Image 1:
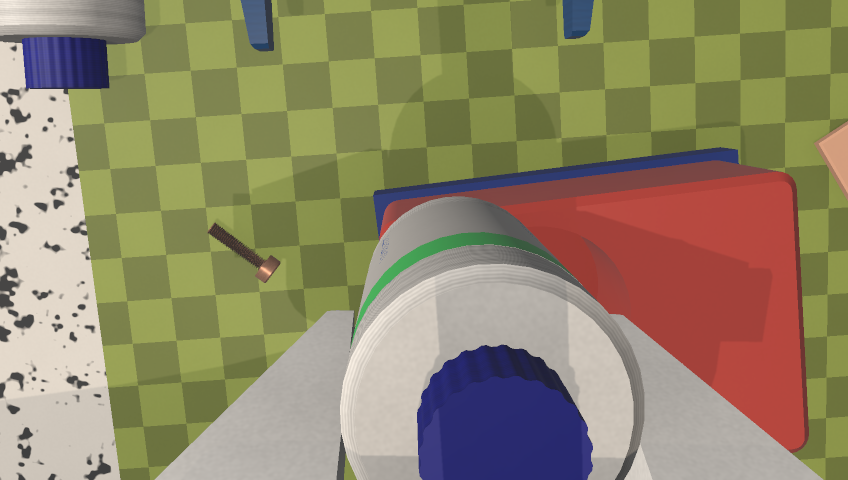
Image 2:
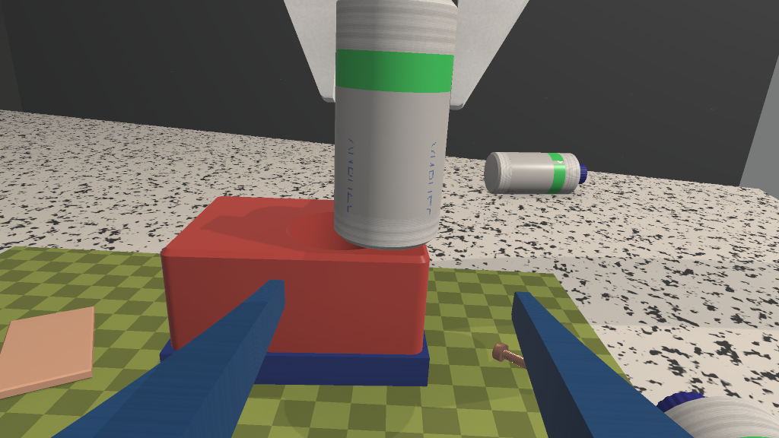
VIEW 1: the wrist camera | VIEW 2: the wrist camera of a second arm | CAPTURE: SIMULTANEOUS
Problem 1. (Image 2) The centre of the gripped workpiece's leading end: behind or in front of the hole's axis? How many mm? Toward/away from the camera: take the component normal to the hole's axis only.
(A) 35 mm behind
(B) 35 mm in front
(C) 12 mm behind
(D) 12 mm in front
D

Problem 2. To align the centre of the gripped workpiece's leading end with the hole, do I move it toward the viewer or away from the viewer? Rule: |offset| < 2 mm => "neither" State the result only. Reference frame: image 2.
Away

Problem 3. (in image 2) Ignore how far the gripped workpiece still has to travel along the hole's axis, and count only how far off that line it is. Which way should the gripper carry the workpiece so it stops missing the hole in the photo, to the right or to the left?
It should carry it to the left.

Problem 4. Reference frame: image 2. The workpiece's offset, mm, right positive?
18 mm

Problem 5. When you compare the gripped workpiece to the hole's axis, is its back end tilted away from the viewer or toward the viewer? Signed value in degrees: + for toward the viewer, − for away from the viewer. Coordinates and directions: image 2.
0
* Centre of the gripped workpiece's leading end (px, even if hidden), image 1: (456, 283)
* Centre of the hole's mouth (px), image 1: (537, 319)
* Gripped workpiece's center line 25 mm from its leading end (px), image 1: (464, 311)
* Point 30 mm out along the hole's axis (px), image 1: (561, 359)
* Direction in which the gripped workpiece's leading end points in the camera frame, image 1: [-0.02, -0.16, 0.99]
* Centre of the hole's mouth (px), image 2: (341, 229)
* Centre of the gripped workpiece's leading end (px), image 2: (385, 231)
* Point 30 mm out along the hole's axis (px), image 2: (342, 155)
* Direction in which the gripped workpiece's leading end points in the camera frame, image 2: [-0.05, 0.94, 0.33]
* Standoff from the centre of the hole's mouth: 4 mm
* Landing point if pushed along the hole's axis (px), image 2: (385, 241)
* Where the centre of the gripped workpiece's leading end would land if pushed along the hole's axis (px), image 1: (455, 279)
